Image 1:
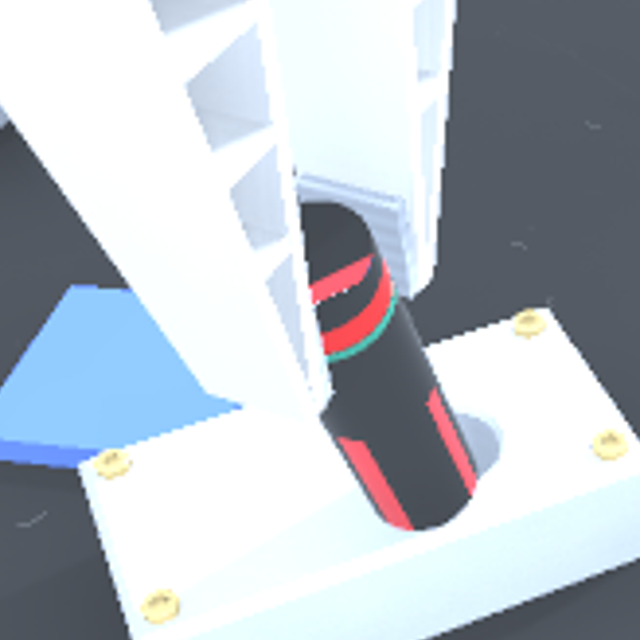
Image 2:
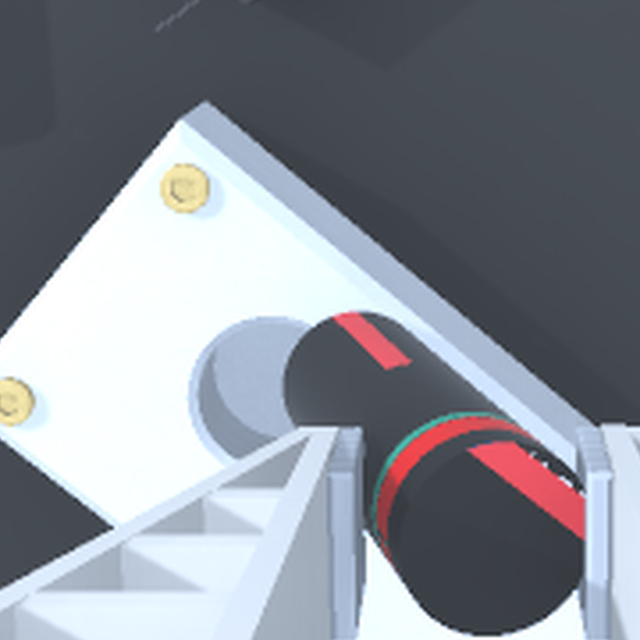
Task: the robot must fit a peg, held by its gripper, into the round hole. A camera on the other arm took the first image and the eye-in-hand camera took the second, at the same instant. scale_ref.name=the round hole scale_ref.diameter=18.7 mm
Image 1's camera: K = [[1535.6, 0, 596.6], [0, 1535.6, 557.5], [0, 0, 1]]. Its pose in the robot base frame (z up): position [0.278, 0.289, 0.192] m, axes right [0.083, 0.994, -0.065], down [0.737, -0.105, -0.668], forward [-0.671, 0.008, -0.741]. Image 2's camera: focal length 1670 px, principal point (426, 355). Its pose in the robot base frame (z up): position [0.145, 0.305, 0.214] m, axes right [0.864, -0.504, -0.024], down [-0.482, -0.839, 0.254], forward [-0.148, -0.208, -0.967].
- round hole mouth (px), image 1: (441, 446)
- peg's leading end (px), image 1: (422, 480)
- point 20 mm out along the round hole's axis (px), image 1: (422, 351)
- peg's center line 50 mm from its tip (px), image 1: (321, 289)
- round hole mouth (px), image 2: (273, 400)
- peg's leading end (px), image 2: (356, 384)
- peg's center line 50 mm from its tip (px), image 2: (476, 516)
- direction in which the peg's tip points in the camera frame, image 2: [-0.26, -0.22, 0.94]
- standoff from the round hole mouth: 2.6 mm
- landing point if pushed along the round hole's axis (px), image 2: (357, 378)
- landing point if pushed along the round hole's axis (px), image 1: (425, 492)
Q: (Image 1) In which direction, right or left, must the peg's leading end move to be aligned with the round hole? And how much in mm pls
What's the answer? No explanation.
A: right, 3.9 mm
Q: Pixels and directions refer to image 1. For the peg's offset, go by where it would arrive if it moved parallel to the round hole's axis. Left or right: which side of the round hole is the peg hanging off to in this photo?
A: left
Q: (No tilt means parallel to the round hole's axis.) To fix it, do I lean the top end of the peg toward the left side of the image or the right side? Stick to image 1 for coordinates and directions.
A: Right side
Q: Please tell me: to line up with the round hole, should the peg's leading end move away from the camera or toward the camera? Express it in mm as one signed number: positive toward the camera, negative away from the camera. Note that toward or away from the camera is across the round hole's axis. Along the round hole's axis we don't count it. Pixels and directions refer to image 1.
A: -9.7
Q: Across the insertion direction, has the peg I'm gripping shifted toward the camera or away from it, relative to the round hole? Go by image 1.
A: It has shifted toward the camera.
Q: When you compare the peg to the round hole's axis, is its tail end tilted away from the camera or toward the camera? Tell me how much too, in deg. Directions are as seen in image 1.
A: toward, 13.8°
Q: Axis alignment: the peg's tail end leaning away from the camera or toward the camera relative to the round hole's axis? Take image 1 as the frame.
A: toward
